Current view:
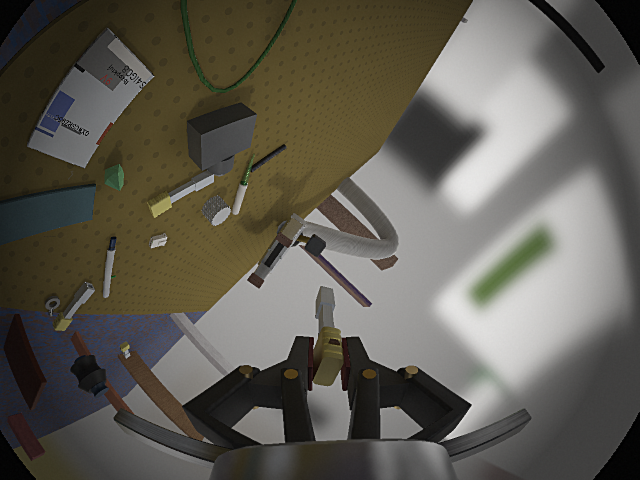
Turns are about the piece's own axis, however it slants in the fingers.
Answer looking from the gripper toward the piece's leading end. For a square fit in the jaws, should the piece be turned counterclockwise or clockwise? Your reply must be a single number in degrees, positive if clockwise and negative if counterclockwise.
-15
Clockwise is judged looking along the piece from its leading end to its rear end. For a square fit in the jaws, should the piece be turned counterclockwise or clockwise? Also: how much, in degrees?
15° clockwise
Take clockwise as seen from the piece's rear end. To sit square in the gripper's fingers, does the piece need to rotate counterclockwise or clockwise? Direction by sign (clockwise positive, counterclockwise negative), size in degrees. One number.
-15
